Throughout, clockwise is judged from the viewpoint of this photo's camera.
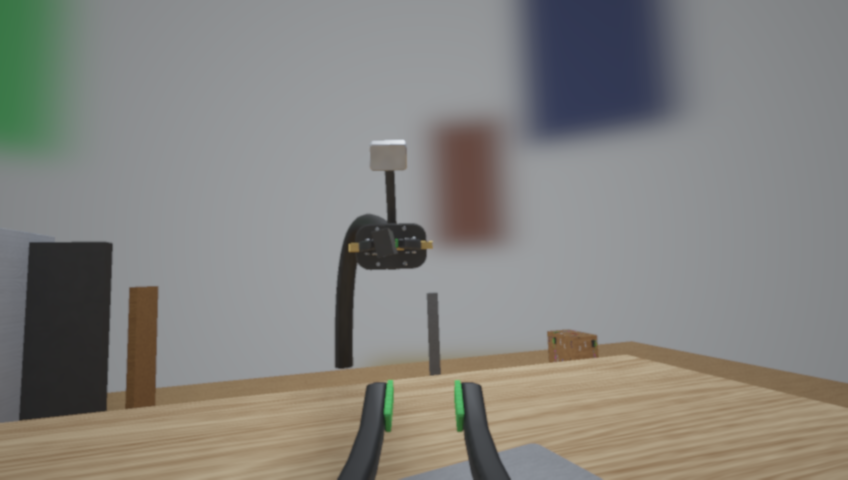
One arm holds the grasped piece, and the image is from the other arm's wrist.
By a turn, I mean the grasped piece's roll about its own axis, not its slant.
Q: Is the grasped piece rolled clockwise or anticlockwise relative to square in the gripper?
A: Anticlockwise
